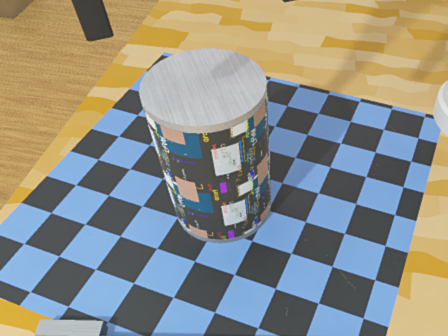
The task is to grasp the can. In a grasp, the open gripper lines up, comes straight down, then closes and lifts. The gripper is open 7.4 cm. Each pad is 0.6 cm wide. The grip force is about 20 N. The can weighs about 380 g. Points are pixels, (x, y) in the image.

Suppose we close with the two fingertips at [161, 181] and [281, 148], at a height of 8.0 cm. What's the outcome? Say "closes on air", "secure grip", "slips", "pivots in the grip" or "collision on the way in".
slips
